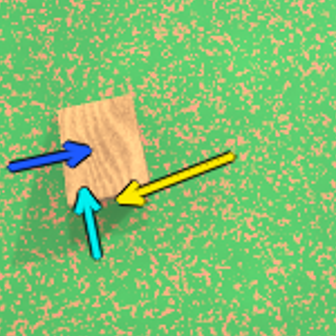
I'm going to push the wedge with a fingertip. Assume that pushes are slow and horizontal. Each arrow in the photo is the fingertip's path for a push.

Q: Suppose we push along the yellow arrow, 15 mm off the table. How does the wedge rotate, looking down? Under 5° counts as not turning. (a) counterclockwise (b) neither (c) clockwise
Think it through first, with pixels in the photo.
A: The push goes from [231, 156] to [121, 199].
In the photo, it goes mostly left.
The center of mass is at [105, 161].
The push's line passes below the center of mass.
Pushing left, below the center of mass, turns it clockwise.
Answer: c
